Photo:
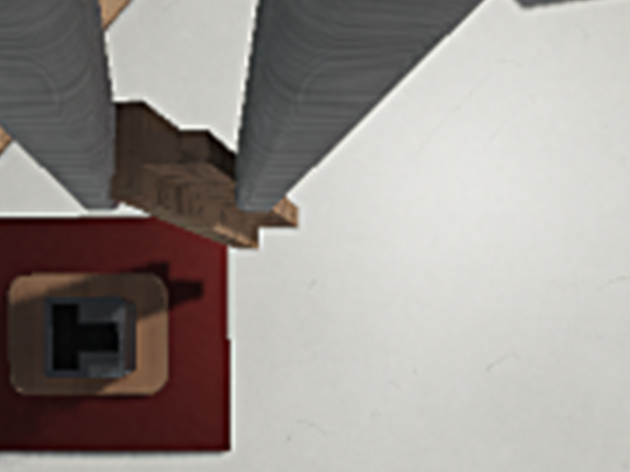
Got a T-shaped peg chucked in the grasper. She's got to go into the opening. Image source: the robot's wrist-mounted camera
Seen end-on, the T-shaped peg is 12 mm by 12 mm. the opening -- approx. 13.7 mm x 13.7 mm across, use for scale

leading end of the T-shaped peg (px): (269, 219)
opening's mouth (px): (83, 337)
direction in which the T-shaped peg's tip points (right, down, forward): [0.24, 0.09, 0.97]

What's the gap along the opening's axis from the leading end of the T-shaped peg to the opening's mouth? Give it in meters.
Can't tell exactly when looking along the axis: about 0.0000 to 0.0190 m. A side view would settle it.
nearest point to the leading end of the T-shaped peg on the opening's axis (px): (74, 337)
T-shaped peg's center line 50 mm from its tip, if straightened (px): (285, 181)
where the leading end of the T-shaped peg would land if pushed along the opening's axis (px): (265, 227)

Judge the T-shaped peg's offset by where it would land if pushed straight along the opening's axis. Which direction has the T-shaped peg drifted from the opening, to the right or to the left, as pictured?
It has drifted to the right.

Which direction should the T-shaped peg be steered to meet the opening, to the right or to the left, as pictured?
It should be steered to the left.

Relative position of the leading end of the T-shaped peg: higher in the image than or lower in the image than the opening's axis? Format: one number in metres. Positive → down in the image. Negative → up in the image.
-0.0231
